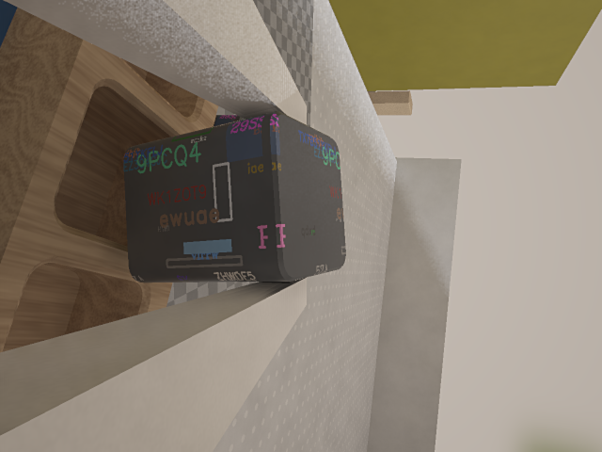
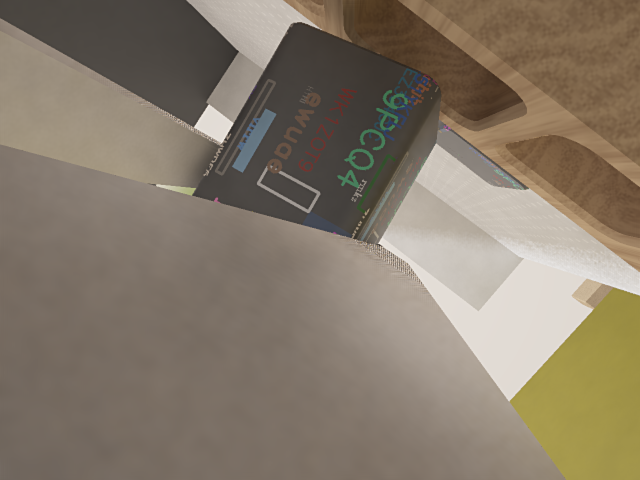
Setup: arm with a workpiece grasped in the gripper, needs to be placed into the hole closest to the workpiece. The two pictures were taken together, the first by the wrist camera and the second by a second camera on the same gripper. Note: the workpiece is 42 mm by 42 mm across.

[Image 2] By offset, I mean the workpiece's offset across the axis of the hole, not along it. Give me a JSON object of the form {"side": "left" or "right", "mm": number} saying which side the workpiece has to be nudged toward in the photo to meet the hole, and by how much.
{"side": "right", "mm": 6.9}
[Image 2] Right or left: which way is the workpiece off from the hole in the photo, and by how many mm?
Left, 6.9 mm
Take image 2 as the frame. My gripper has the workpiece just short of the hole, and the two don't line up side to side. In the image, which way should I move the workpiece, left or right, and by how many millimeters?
Right, 6.9 mm
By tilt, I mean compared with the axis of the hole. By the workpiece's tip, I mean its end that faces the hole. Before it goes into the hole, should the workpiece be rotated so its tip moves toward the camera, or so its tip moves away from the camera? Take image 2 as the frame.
It should be rotated so its tip moves toward the camera.
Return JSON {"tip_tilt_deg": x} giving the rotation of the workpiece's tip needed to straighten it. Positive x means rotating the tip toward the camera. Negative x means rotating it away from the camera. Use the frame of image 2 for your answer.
{"tip_tilt_deg": 10}
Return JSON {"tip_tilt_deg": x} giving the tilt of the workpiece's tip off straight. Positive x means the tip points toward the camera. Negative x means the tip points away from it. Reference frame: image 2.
{"tip_tilt_deg": -10}
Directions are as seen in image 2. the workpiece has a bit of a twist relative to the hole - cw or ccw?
ccw
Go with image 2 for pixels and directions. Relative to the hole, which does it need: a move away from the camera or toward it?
toward
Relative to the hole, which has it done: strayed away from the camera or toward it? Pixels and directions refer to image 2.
away
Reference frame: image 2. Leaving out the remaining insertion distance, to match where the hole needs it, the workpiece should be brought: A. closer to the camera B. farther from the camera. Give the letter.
A
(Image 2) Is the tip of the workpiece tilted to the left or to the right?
The tip is tilted to the left.
